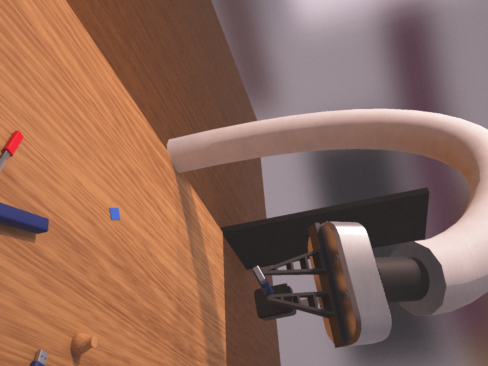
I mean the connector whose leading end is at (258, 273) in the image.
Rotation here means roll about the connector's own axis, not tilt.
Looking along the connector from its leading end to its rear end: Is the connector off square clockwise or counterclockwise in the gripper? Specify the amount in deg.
counterclockwise, 19.7°

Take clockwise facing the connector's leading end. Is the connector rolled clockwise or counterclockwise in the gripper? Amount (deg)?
counterclockwise, 19.7°

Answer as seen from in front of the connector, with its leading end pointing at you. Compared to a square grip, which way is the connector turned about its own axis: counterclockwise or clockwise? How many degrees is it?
counterclockwise, 19.7°
